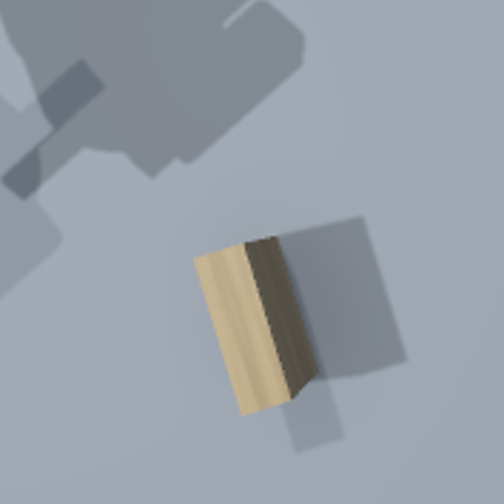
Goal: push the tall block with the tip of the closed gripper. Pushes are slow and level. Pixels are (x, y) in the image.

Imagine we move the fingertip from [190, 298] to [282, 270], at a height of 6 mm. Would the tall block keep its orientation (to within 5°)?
No.
